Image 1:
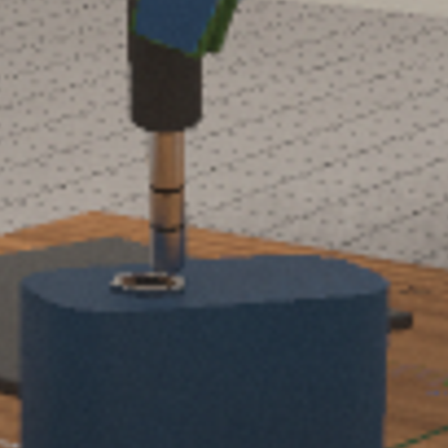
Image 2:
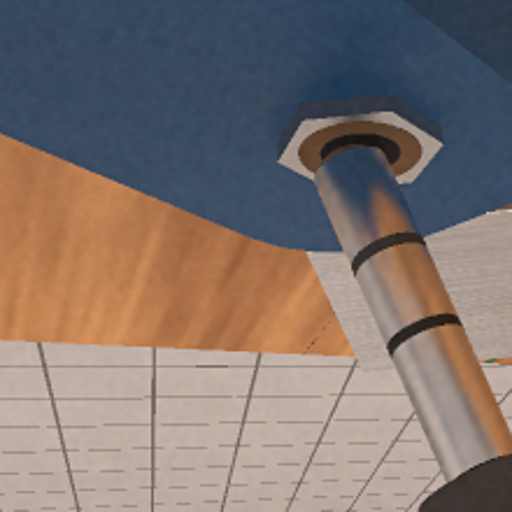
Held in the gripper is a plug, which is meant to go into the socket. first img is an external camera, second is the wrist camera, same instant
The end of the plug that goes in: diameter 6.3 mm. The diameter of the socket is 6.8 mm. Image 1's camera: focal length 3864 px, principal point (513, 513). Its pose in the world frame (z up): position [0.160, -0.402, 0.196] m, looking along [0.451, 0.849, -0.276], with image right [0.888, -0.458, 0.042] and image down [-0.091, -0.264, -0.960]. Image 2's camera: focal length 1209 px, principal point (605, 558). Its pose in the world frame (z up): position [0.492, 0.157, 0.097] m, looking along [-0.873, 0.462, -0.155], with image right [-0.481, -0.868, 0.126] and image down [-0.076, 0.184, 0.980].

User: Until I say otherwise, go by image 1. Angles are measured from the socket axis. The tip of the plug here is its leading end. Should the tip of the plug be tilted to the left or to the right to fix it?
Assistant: The tip should be tilted to the left.

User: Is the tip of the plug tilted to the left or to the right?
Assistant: The tip is tilted to the right.

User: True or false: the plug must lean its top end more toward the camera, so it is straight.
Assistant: False

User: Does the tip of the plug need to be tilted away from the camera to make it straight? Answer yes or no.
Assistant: no

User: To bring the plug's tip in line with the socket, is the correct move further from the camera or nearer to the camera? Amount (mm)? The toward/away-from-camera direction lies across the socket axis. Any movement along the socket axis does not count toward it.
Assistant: 0.4 mm nearer

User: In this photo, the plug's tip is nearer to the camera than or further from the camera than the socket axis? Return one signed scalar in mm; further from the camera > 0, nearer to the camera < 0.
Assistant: 0.4
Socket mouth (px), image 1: (148, 281)
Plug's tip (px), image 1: (168, 268)
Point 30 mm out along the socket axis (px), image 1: (151, 113)
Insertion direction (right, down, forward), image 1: [-0.04, 0.96, 0.28]
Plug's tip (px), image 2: (346, 160)
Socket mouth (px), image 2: (360, 153)
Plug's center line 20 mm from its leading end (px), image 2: (440, 372)
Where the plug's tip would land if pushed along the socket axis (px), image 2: (343, 134)
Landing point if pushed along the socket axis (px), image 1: (168, 281)

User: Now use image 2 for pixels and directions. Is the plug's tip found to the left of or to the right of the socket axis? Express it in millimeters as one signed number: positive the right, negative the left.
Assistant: -1.3

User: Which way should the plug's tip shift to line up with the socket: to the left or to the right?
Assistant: Right
